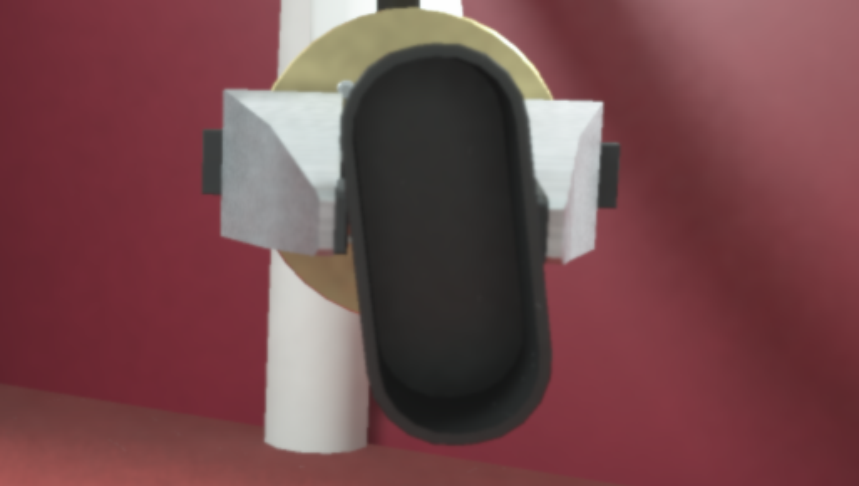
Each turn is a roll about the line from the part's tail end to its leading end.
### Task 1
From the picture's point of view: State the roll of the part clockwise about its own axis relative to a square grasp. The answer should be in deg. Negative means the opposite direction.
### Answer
-9
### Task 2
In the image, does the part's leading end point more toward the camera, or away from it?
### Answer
Toward
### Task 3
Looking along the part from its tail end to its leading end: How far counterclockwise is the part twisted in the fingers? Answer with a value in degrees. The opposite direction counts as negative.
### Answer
-9
